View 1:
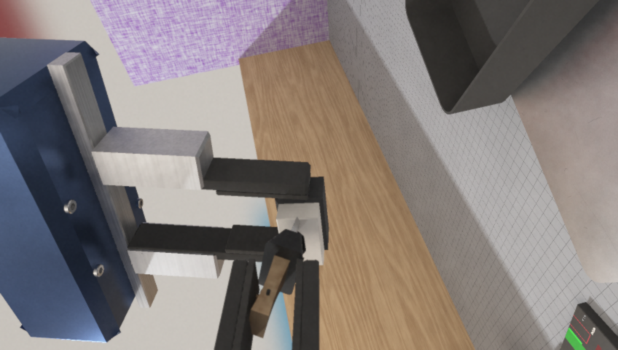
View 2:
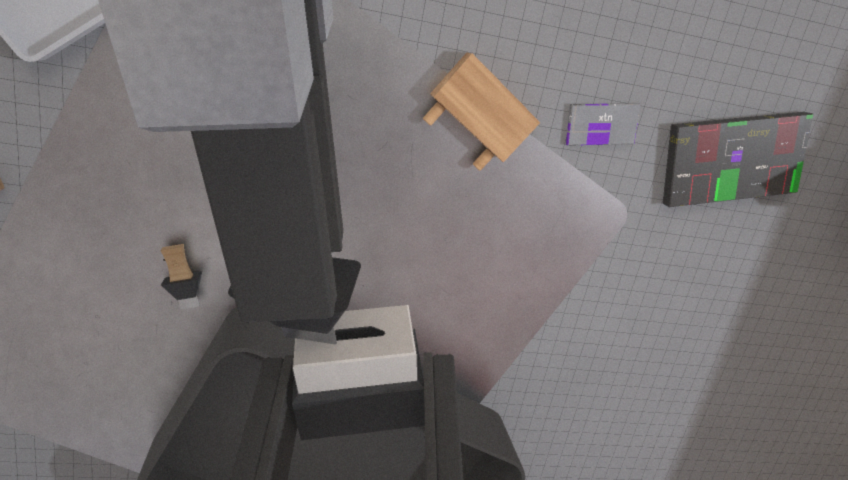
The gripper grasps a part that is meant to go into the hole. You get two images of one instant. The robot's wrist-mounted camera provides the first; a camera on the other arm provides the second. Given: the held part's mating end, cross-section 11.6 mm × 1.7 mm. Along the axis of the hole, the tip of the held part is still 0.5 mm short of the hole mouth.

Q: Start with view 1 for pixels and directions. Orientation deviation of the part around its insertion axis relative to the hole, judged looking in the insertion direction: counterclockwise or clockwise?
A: clockwise
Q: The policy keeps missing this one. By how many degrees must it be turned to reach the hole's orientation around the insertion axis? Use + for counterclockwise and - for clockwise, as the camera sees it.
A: 17°
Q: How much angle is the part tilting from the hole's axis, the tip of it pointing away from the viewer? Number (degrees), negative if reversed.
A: -1
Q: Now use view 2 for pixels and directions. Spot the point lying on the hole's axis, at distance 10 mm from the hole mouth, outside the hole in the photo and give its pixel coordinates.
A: (349, 299)
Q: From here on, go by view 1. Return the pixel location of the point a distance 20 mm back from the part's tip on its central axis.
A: (279, 269)
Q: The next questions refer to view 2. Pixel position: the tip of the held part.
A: (312, 337)
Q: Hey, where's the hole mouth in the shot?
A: (354, 333)
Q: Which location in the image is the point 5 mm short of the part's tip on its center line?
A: (308, 324)
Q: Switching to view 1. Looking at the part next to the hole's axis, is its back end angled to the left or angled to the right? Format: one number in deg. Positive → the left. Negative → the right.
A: +11
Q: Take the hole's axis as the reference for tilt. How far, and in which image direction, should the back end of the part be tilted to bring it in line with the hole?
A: 11° to the right
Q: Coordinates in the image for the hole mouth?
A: (300, 243)
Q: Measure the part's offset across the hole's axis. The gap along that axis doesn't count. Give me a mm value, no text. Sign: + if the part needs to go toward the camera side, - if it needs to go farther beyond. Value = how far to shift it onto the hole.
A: -8.6
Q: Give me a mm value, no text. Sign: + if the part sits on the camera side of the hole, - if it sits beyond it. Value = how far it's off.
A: 8.6
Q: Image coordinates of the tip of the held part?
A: (296, 227)
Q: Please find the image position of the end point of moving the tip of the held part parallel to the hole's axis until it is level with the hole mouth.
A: (296, 226)
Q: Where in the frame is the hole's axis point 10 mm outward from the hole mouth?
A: (298, 264)
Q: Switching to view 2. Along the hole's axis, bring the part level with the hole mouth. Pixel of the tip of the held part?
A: (312, 339)
